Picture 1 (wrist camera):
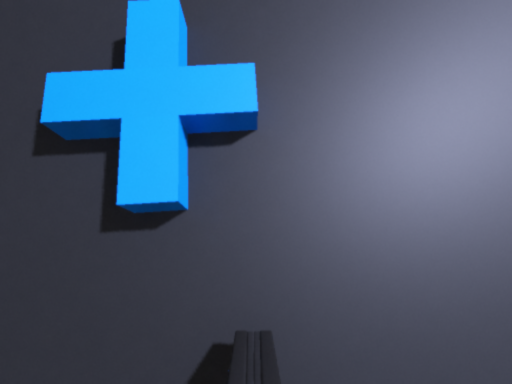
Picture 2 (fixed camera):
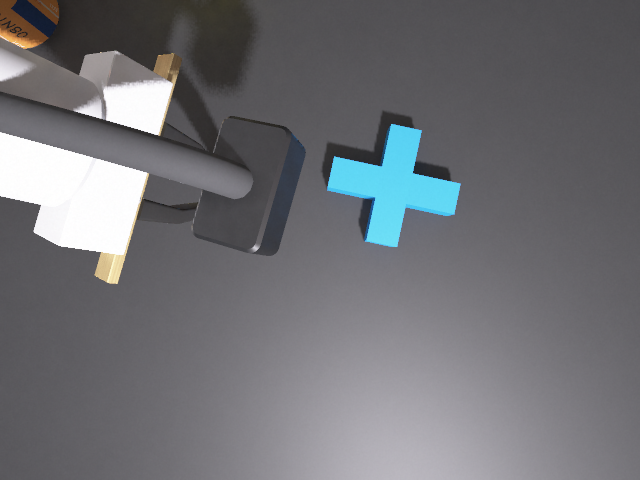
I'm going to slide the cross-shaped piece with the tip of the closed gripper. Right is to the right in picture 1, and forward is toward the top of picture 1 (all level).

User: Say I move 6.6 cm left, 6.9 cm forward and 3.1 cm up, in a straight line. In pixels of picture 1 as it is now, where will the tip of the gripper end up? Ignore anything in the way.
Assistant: (39, 125)

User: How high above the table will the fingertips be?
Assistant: 3.9 cm

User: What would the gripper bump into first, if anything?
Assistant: Nothing
